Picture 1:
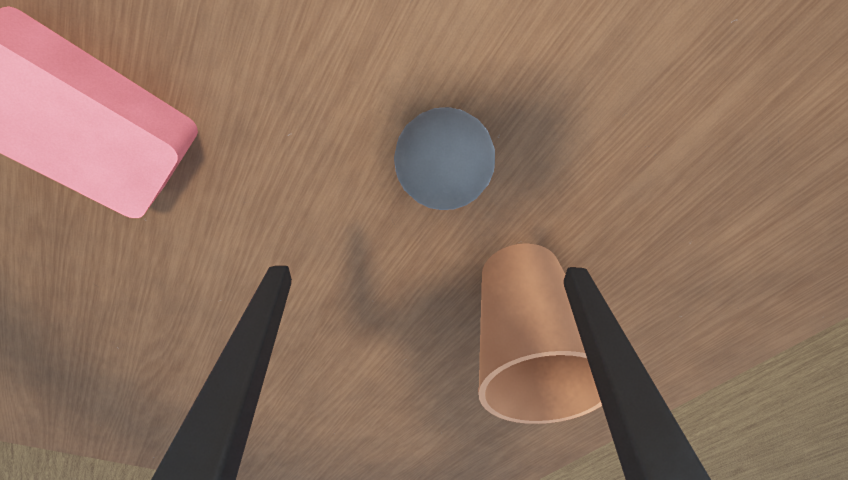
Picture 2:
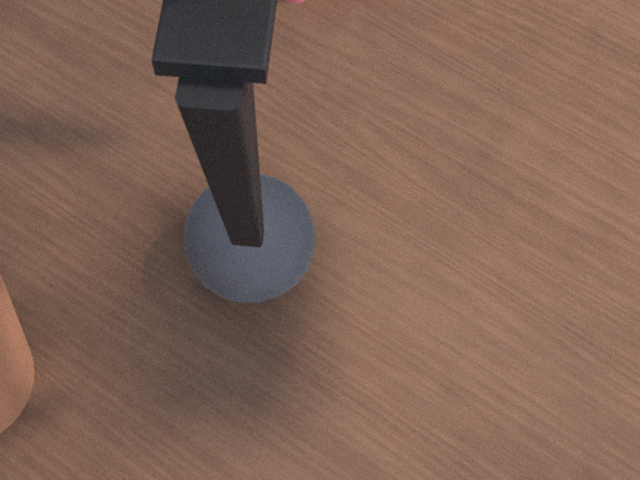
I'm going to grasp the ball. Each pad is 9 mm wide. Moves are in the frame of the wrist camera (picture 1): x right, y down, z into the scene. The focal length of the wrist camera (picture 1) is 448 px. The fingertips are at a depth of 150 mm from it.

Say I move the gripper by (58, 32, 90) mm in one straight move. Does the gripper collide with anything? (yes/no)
no

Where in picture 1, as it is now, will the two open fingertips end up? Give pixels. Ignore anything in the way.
(448, 320) and (619, 321)

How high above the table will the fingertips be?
67 mm

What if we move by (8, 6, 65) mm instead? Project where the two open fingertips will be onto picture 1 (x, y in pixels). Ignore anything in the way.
(347, 275) and (539, 276)

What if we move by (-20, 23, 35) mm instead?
(266, 324) and (489, 324)

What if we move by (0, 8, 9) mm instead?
(297, 293) and (557, 295)

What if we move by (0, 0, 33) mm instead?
(314, 267) and (540, 268)
